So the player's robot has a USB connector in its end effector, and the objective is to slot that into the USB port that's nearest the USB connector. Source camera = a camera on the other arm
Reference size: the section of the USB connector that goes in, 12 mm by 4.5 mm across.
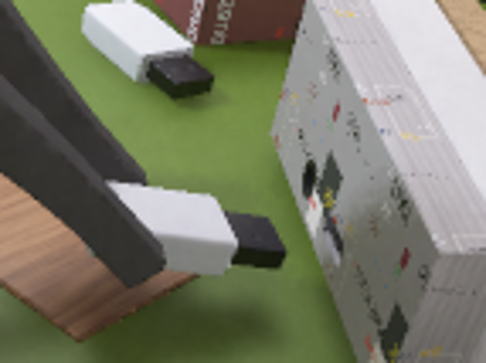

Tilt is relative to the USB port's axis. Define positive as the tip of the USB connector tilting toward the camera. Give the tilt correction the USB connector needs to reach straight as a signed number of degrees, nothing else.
11
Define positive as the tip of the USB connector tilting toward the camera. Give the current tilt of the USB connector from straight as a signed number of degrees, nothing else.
-11
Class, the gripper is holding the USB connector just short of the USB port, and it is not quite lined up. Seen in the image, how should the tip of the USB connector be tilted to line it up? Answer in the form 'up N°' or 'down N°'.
up 3°
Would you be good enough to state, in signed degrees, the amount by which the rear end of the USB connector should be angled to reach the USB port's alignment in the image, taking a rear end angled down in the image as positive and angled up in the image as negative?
+3°
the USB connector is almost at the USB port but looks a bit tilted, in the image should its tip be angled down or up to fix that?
its tip should be angled up.
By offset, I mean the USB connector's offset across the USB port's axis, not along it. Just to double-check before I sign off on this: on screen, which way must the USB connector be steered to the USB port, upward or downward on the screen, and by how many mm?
Upward, 2 mm
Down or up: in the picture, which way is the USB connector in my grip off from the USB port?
down
